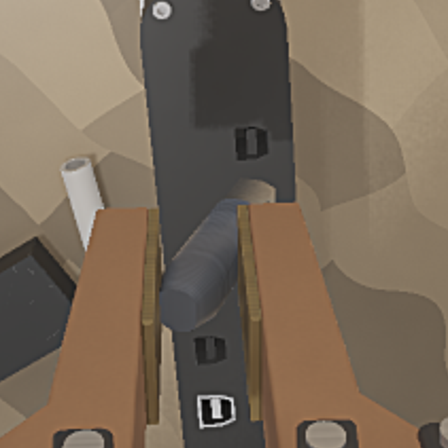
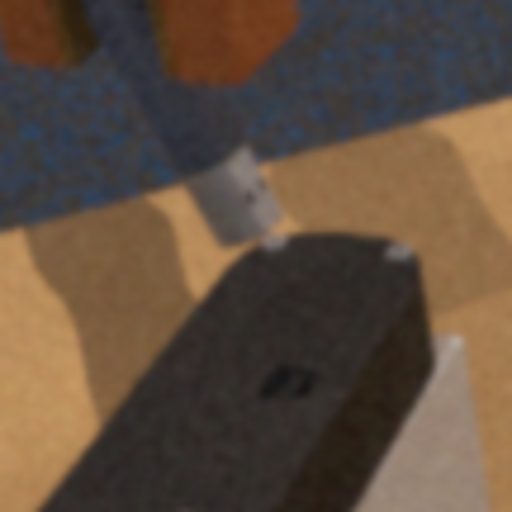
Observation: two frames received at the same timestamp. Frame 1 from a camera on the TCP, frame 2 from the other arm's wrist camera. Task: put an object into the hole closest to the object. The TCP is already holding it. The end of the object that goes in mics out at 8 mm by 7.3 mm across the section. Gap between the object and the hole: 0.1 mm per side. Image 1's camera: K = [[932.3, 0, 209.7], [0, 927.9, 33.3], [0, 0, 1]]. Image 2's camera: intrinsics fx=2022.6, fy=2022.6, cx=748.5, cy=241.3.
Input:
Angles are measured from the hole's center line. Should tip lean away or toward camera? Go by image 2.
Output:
away
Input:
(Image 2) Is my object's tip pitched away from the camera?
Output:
No.
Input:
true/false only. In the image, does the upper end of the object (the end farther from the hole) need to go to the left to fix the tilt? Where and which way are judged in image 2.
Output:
false
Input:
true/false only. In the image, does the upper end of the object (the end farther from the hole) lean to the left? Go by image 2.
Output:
true
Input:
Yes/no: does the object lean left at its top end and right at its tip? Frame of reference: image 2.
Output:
yes
